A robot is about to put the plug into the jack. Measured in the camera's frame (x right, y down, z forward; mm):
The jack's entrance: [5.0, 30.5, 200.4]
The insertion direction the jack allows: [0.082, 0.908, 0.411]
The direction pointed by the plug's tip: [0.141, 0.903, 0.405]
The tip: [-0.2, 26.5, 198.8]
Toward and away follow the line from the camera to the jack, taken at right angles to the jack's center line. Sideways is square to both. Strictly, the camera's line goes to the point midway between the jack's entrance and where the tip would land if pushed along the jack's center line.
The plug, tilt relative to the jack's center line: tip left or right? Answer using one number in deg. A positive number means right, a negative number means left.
3.3

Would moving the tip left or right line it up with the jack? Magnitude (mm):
4.8 mm right

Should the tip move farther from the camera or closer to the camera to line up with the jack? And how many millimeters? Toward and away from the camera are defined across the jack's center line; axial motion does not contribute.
0.4 mm closer

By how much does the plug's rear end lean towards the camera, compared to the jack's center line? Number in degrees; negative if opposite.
-0.3
